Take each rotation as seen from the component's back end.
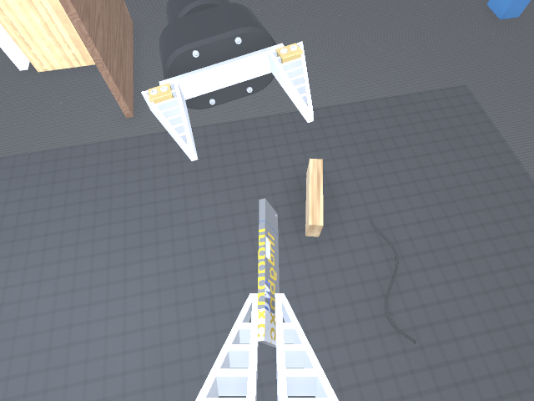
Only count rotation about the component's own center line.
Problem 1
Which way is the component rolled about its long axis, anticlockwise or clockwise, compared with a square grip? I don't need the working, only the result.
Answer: Anticlockwise
